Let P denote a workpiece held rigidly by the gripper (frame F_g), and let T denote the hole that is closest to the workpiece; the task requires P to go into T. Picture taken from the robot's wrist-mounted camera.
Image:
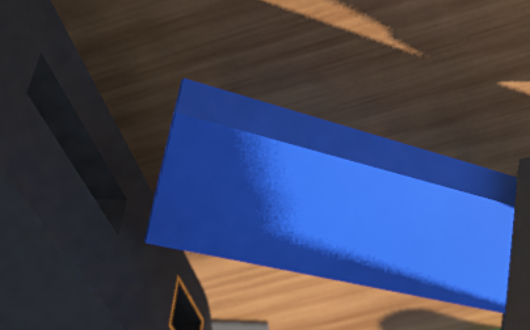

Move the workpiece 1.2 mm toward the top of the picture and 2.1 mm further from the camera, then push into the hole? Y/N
No. That move goes the wrong way. Tilt the workpiece's rear end 15 degrees toward the top of the picture and 18 degrees nearer to the camera, pivoting on its tip. Twist it 3 degrees anticlockwise, as seen from its rear end. Move the workpiece 1.2 mm toward the top of the picture and 2.1 mm nearer to the camera. Then push it straight in.
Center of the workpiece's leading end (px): [161, 166]
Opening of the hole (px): [83, 153]
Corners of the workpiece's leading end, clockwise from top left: [181, 77], [173, 111], [143, 242], [151, 209]
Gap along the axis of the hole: 6.6 mm
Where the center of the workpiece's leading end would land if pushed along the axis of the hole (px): [93, 165]
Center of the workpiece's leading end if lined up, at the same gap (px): [153, 154]
